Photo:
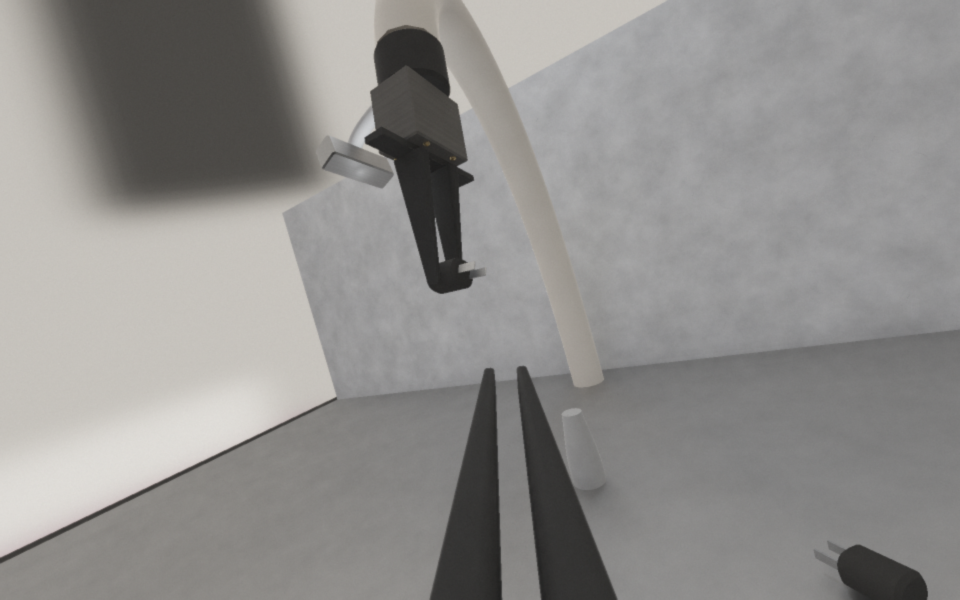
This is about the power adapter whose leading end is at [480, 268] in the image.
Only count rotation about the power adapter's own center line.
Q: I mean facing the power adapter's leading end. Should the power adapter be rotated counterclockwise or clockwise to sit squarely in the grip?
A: Counterclockwise

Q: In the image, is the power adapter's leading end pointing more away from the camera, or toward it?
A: Toward

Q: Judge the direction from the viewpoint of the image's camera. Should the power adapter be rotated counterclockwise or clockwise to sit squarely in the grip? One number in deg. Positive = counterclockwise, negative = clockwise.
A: 16

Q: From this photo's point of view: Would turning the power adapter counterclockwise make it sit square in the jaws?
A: Yes
